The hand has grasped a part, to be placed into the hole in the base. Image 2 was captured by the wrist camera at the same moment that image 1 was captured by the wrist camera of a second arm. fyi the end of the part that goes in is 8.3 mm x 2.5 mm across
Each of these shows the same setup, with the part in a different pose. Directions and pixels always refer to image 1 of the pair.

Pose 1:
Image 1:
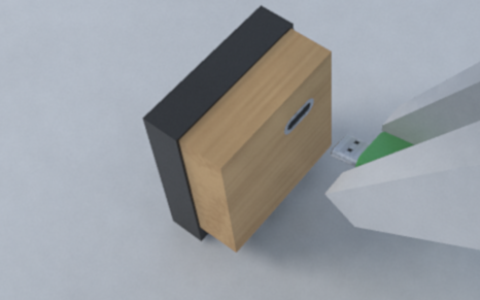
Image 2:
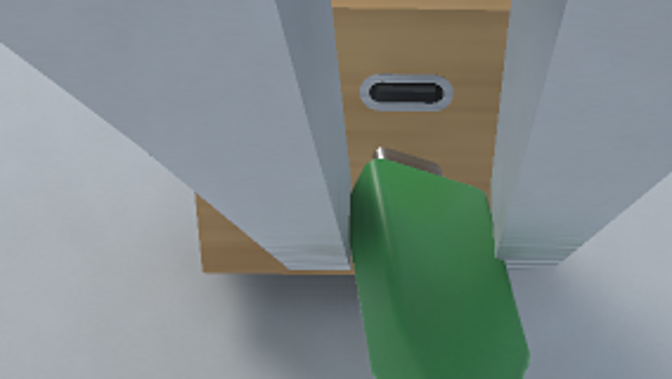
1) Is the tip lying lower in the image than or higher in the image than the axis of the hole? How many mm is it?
0.8 mm lower
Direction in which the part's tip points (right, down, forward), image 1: [-0.86, -0.38, 0.34]

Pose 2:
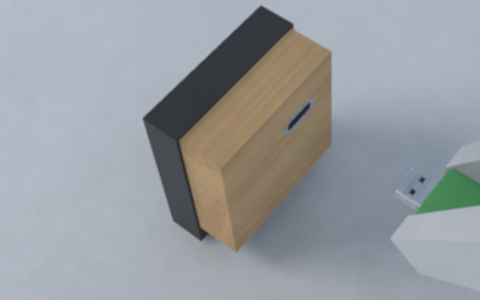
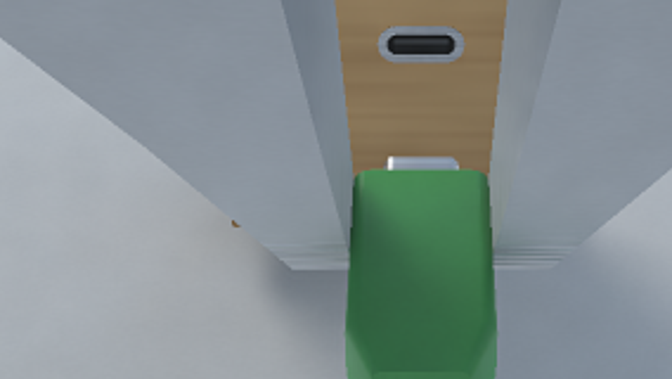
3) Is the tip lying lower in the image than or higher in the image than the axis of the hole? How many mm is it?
0.0 mm
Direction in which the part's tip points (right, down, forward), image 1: [-0.78, -0.48, 0.40]

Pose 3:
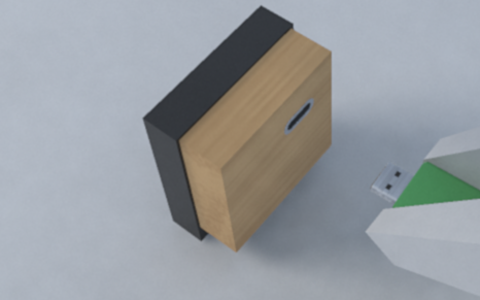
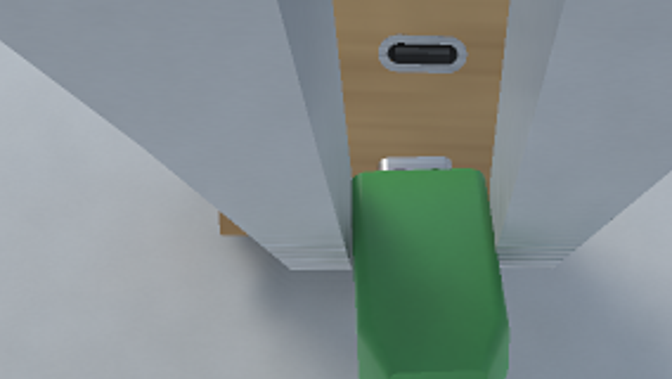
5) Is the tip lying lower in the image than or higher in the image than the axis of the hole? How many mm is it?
1.8 mm lower
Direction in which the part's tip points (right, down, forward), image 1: [-0.81, -0.45, 0.38]

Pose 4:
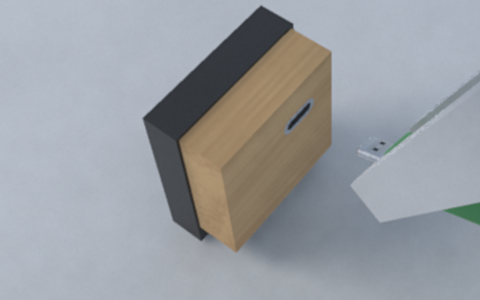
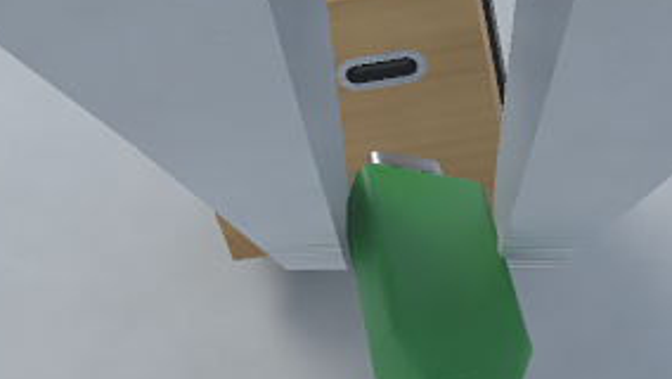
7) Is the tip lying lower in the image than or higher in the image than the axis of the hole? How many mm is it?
1.9 mm higher
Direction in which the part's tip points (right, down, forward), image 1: [-0.85, -0.31, 0.42]
